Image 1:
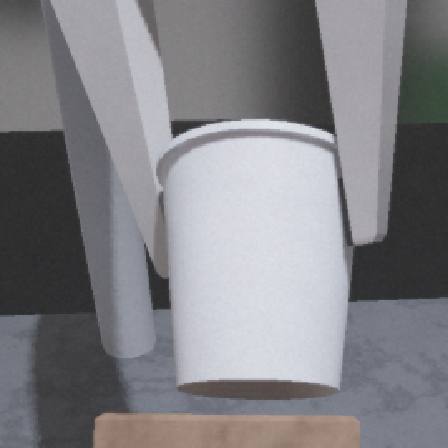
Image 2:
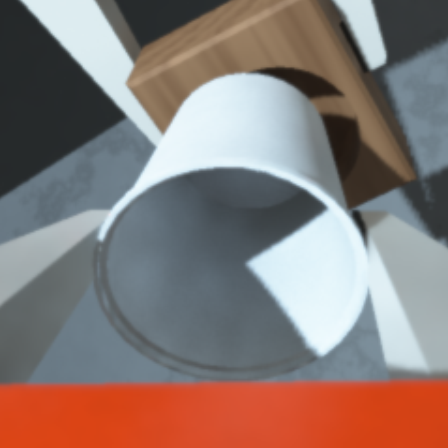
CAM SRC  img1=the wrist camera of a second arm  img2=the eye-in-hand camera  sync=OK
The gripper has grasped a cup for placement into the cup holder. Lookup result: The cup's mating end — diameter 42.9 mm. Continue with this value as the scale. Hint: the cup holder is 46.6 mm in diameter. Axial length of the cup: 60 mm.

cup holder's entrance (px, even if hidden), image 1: (238, 426)
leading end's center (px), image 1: (258, 390)
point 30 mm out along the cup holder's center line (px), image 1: (240, 318)
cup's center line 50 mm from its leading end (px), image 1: (261, 208)
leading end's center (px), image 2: (249, 144)
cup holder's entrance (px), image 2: (281, 140)
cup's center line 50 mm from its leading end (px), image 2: (236, 252)
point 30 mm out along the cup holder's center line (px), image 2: (278, 195)
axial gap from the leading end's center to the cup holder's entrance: 9 mm
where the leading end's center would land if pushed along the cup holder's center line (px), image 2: (251, 129)
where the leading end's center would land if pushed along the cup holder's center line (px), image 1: (257, 424)

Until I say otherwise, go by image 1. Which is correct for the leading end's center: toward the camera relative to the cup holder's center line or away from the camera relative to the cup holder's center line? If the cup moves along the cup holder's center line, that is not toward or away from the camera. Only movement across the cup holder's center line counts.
toward

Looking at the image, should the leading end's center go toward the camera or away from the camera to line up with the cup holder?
away

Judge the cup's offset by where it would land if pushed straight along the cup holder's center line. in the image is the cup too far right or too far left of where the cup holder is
too far right

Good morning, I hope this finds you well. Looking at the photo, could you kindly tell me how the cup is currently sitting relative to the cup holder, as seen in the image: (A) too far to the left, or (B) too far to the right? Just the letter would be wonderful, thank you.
B
